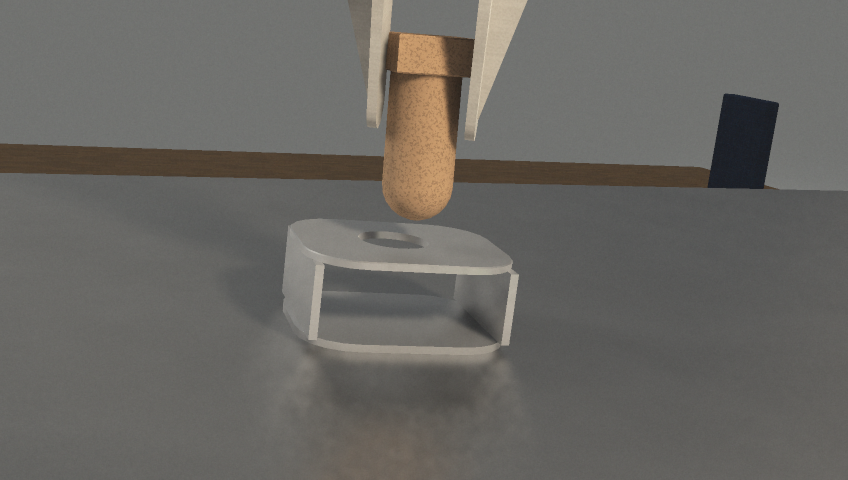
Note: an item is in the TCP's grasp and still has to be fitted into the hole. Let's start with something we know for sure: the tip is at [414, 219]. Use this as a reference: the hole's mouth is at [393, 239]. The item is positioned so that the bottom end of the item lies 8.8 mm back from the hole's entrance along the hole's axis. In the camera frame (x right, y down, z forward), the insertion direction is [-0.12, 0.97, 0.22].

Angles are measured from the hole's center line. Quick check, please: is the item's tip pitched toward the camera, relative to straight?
Yes
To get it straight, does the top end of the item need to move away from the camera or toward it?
Toward
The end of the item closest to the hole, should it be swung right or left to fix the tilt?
It should be swung left.
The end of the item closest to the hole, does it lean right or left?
It leans right.
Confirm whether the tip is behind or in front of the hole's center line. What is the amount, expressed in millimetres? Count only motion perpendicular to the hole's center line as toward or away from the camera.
1 mm in front
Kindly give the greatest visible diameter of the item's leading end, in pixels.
14
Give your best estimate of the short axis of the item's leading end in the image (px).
2
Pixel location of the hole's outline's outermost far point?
[394, 232]
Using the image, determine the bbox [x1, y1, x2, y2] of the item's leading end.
[407, 217, 421, 220]
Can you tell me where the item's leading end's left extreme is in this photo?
[407, 218]
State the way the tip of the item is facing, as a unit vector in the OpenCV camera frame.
[-0.08, 0.98, 0.19]
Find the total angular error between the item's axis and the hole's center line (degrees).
3
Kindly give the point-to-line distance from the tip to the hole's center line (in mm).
7
